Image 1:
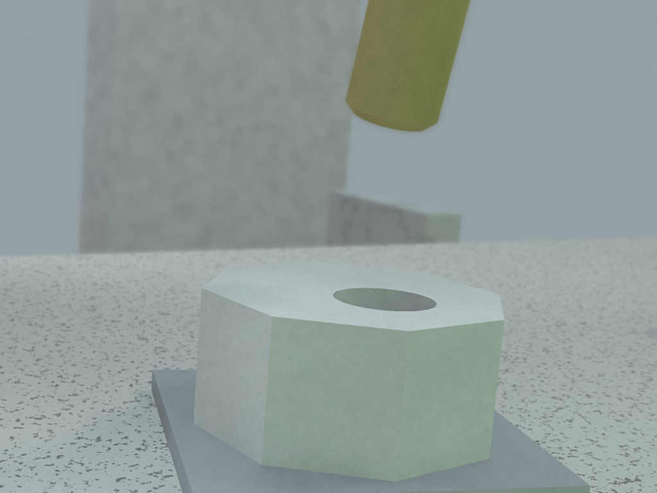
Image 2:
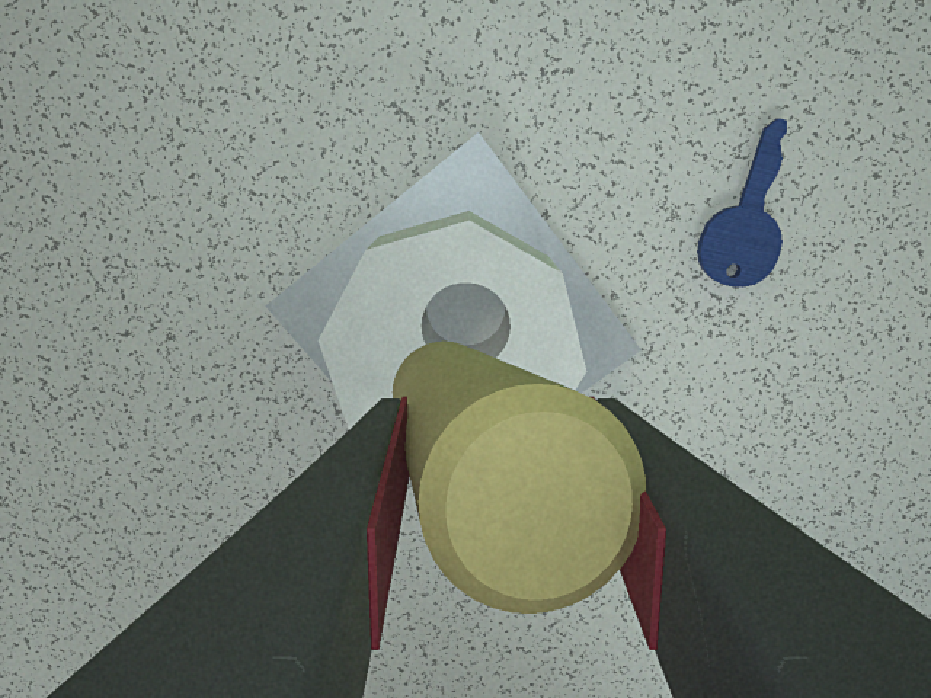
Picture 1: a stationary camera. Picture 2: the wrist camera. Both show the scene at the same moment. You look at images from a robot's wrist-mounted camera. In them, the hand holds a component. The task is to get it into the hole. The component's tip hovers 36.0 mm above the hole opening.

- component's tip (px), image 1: (389, 119)
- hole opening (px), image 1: (384, 299)
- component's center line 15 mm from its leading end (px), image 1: (407, 47)
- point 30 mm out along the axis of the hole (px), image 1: (398, 151)
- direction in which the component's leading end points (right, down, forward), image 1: [-0.22, 0.91, 0.35]
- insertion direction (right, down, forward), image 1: [-0.08, 0.98, 0.16]
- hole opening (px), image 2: (465, 326)
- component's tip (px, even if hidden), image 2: (442, 391)
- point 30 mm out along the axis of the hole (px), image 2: (465, 362)
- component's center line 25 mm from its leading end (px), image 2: (458, 409)
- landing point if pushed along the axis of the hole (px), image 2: (447, 342)
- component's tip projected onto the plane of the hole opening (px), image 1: (374, 292)
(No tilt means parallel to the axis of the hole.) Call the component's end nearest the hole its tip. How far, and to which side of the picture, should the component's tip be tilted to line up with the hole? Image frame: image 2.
7° to the right
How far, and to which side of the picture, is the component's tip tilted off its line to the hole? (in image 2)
7° to the left
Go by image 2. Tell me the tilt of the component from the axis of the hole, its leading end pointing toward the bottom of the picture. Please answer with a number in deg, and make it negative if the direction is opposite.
12
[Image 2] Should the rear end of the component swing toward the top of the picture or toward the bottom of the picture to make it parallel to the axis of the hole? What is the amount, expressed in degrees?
12° down
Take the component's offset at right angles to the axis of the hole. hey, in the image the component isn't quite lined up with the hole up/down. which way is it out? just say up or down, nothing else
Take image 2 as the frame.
down
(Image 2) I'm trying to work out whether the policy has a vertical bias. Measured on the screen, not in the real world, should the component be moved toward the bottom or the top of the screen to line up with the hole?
Top
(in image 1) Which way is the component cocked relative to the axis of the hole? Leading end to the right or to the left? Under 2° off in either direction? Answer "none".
left
